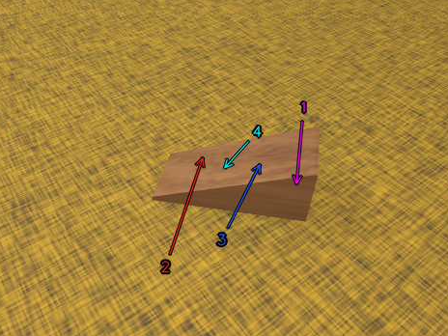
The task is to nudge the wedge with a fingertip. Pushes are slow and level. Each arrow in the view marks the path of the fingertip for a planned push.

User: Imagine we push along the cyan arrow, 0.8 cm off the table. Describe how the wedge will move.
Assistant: It slides, and turns counterclockwise by about 30° (seen from above).
